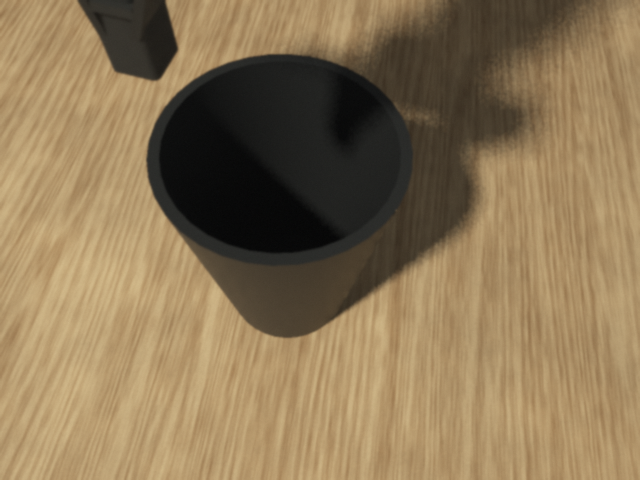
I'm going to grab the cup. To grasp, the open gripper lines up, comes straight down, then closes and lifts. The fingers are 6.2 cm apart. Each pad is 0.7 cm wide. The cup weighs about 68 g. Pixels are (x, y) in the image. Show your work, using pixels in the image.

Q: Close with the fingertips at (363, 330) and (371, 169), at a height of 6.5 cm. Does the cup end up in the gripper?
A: Way in: a finger hits the cup at (371, 93).
Answer: No
